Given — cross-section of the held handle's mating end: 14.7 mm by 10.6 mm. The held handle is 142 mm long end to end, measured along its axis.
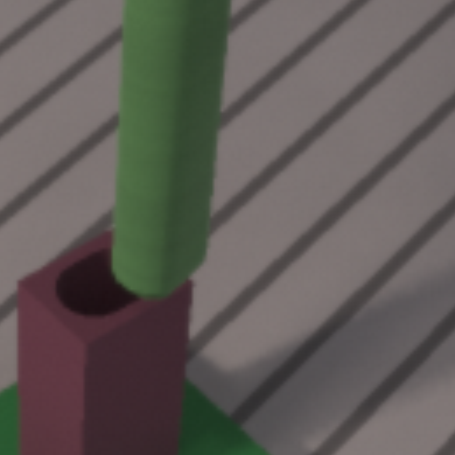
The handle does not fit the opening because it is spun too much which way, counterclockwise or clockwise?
counterclockwise
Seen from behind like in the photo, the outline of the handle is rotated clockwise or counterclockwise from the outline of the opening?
counterclockwise
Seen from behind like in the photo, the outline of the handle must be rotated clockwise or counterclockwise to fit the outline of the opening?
clockwise
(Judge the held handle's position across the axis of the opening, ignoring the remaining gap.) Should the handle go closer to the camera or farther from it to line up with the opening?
Farther
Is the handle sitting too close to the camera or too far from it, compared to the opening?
Too close
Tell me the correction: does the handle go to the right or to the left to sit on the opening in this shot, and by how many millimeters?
To the left, 7.6 millimeters
